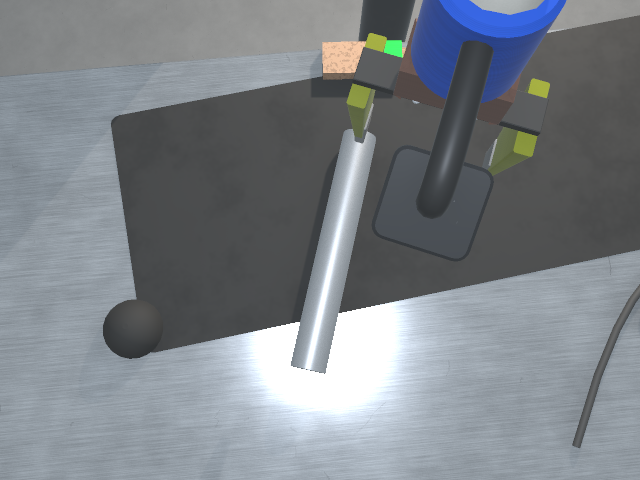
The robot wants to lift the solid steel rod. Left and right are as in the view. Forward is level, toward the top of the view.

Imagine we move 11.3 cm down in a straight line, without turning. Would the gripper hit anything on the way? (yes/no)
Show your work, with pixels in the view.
Path of the gripper's tip: (424, 148) to (403, 195)
Height above the table: 10.2 cm to -1.1 cm
After 7.4 cm, a finger hits the solid steel rod at (350, 175).
Answer: yes
